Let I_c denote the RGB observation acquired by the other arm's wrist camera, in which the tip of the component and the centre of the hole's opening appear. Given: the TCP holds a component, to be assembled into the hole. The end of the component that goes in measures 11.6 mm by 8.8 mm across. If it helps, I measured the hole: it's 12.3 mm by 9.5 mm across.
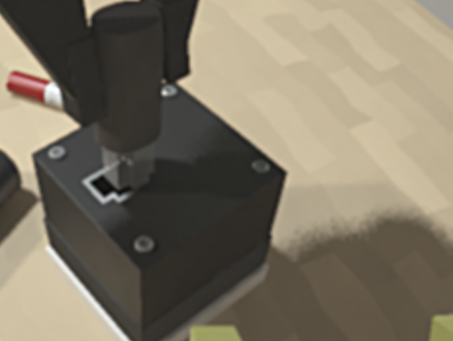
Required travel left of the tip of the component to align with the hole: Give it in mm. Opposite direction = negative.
4
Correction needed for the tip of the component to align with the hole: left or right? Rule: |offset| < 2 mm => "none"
left
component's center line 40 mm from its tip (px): (126, 50)
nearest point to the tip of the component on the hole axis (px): (114, 178)
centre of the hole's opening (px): (114, 179)
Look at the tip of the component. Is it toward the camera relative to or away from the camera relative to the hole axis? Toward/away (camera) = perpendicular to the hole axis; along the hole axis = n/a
away
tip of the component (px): (129, 174)
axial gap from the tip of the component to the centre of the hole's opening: 0 mm
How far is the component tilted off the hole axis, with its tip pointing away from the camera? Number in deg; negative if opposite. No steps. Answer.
-3.1
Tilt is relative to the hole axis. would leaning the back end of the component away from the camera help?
no
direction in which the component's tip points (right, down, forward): [0.02, 0.66, 0.75]
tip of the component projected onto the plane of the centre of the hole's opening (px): (129, 175)
